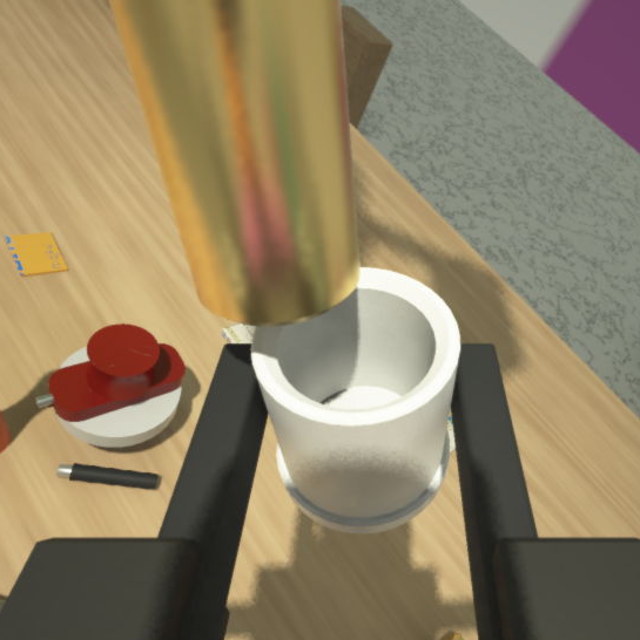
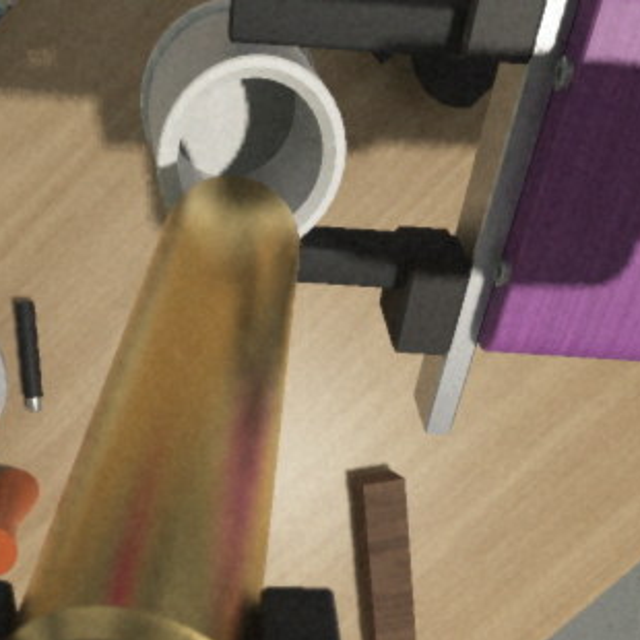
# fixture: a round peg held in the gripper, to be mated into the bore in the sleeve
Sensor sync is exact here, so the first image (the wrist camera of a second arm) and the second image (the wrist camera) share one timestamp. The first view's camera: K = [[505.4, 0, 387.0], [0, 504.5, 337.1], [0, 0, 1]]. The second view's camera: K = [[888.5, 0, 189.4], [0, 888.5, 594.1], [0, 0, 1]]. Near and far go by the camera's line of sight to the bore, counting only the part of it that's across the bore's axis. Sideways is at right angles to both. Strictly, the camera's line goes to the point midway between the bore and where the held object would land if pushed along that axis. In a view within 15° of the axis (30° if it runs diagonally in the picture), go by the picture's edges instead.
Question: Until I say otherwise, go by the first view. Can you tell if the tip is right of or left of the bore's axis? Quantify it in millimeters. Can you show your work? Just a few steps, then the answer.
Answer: Tip at (282, 288), bore at (356, 334)
Gap along the axis ≈ 7.0 mm
Pushed straight in, it lands at (288, 319)
Its miss has a component of 64.4 px left
Scale that way ≈ 6.11 px/mm
Offset = 64.4 / 6.11 = 10.5 mm
Answer: 10.5 mm left

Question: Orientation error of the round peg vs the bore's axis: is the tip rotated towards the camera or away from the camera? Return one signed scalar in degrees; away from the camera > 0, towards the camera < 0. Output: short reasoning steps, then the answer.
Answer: If it were straight, the round peg would be seen about 48° from end-on
It's seen about 60° from end-on
Its back end leans 60 - 48 = 12° away from the camera, so its tip points towards the camera
Answer: -12

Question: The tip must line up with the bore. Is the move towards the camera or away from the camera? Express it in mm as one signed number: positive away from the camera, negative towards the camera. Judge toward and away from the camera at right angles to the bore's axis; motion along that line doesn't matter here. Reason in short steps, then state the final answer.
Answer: The first view: tip at (282, 288), bore at (356, 334)
The second view: tip at (231, 242), bore at (251, 163)
Let g be the gap along the axis, d the offset away from the first view's camera, and s the offset to the right in the first view
s ≈ -10.5 mm
In the first view it looks 8.0 mm out along the axis: 0.67 g + 0.74 d + 0.07 s = 8.0
In the second view it looks -8.2 mm across the axis (right is positive): -0.96 d + 0.28 s = -8.2
Solving: g = 7.0 mm, d = 5.5 mm
Answer: -5.5
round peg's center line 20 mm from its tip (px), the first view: (258, 159)
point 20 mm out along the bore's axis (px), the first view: (349, 234)
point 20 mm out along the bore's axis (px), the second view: (267, 205)
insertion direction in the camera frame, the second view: [-0.08, -0.69, 0.72]
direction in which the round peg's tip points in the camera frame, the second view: [0.13, -0.70, 0.70]
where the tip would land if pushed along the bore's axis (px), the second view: (227, 227)
